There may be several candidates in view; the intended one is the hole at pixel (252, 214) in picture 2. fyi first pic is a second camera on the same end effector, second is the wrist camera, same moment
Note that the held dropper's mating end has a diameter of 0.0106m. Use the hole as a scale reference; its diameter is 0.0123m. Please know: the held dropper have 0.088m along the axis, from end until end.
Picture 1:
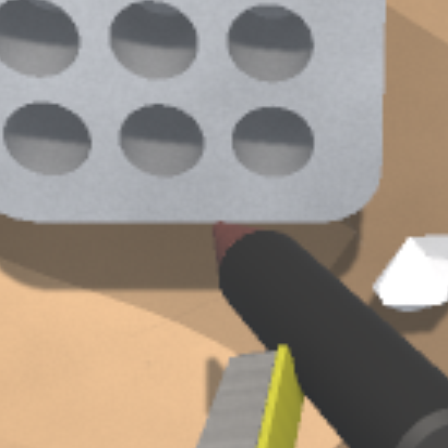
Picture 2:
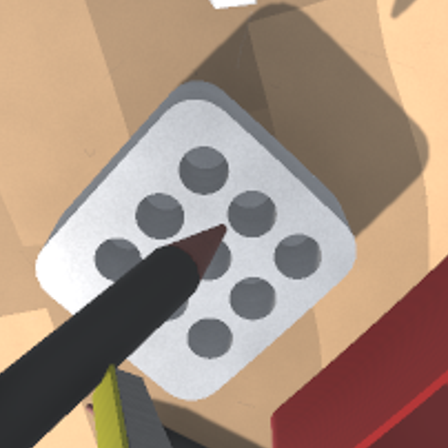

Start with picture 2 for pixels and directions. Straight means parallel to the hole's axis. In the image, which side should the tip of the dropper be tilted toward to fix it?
Left

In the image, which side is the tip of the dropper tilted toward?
Right

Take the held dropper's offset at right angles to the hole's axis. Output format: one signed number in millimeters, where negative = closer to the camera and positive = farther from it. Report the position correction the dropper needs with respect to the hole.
6

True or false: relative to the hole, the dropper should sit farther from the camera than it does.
True

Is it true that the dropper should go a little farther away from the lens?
Yes

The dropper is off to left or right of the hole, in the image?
Left

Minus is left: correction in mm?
7 mm

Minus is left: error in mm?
-7 mm
